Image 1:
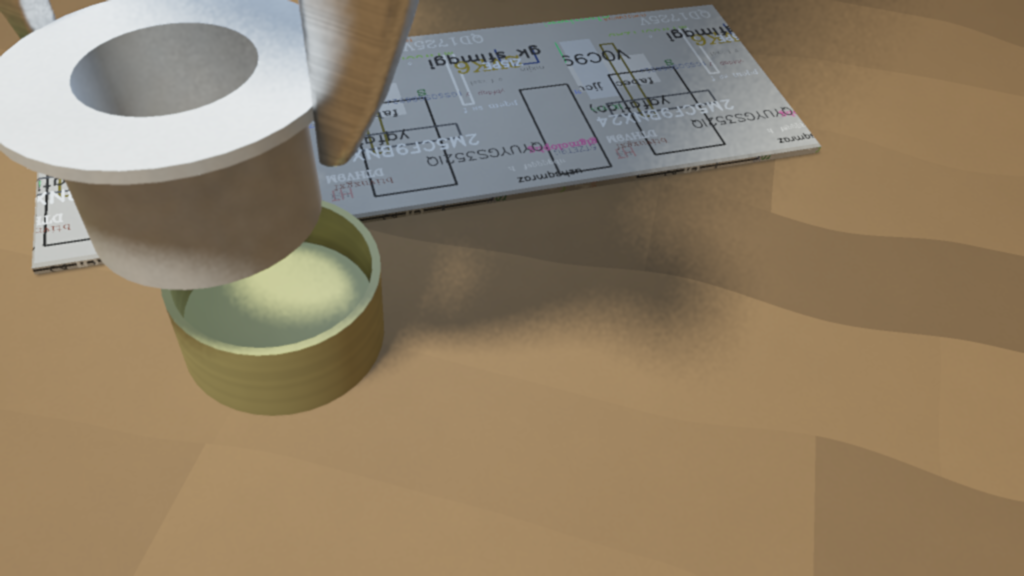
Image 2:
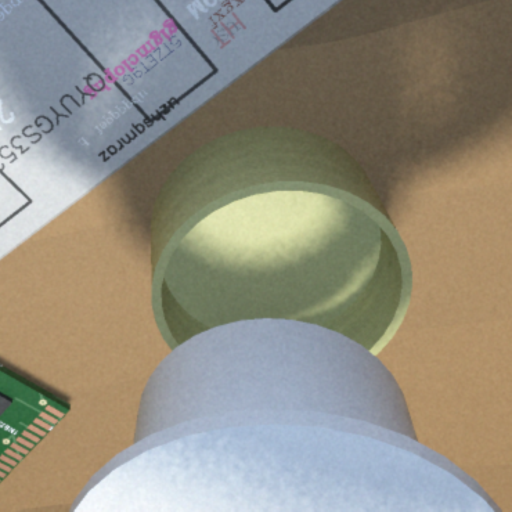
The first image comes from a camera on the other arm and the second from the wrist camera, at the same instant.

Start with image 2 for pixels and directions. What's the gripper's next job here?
Tilt the grasped bushing's rear end 5° right and 4° to the far side, pivoting on its leading end. Shift the grasped bushing 5 mm right and 6 mm to the near side. Then guide it straight in.
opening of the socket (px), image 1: [272, 268]
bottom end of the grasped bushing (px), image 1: [209, 211]
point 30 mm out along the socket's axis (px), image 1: [245, 133]
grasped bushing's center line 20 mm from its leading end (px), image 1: [175, 98]
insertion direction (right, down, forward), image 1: [-0.07, 0.65, 0.76]
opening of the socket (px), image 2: [280, 295]
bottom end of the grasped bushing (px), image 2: [270, 430]
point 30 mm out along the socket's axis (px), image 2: [321, 456]
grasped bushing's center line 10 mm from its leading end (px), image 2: [274, 491]
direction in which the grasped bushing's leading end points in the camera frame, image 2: [0.13, -0.41, 0.90]
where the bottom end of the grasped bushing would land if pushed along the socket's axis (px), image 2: [252, 336]
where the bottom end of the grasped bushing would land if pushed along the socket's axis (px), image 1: [230, 290]
